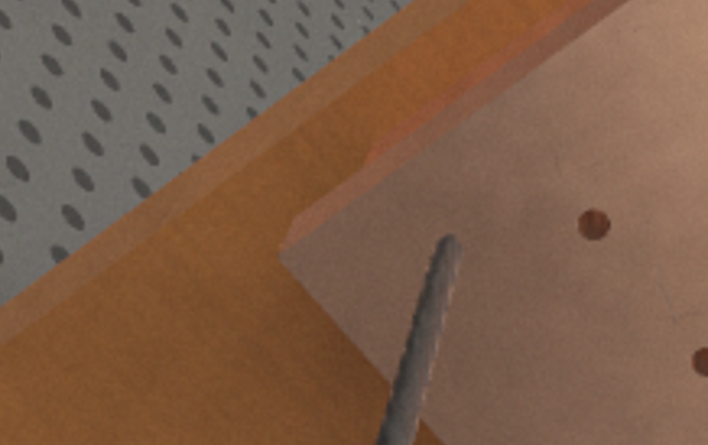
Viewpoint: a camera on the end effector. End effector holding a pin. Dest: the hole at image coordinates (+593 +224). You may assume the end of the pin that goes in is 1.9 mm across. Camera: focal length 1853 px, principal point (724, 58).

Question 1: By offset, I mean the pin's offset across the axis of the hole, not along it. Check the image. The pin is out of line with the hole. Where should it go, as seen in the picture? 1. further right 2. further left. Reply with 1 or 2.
1
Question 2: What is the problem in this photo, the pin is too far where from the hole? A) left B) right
A
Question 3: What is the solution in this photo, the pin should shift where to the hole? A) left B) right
B
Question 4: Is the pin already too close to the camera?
Yes
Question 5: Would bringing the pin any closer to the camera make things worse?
Yes
